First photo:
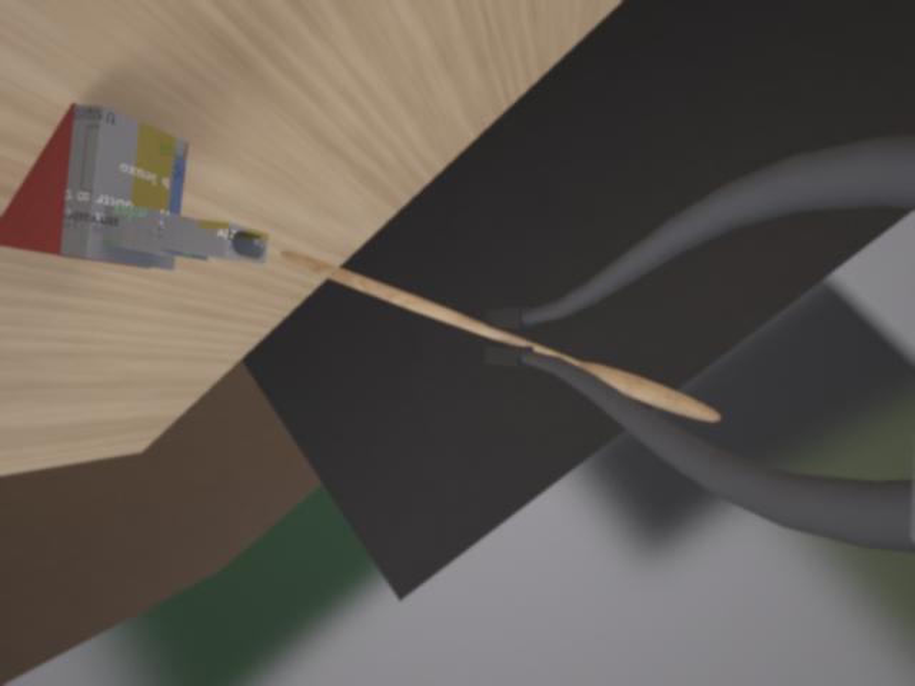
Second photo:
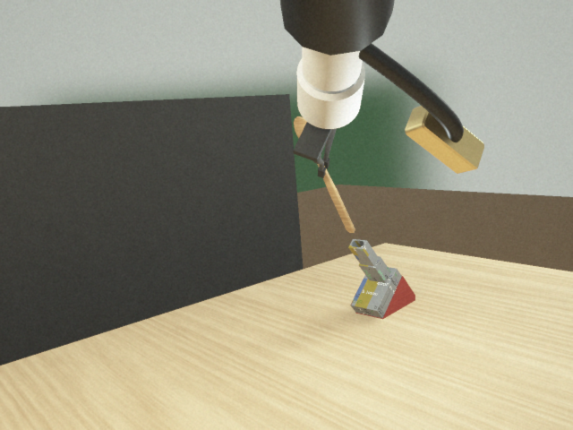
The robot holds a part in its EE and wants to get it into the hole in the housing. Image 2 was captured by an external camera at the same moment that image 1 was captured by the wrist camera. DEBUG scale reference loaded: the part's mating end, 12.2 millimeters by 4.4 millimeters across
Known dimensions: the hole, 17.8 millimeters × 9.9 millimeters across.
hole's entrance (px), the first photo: (249, 244)
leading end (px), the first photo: (286, 254)
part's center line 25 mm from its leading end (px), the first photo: (337, 274)
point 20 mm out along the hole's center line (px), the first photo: (287, 249)
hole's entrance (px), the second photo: (357, 243)
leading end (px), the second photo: (351, 232)
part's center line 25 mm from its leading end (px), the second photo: (344, 216)
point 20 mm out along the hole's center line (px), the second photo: (350, 233)
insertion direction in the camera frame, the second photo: [0.50, 0.63, 0.60]
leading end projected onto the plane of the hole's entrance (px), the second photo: (359, 242)
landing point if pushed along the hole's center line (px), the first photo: (246, 249)
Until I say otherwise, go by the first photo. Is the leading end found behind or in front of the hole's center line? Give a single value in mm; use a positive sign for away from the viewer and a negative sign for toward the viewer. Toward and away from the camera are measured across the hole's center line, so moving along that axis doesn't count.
-1.5
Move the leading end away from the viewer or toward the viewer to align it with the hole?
away
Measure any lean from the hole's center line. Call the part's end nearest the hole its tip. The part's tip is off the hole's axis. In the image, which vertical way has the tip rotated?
Up
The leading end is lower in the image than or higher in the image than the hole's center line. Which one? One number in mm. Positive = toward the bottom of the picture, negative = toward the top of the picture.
2.1
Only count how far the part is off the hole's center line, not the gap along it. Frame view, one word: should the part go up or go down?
up
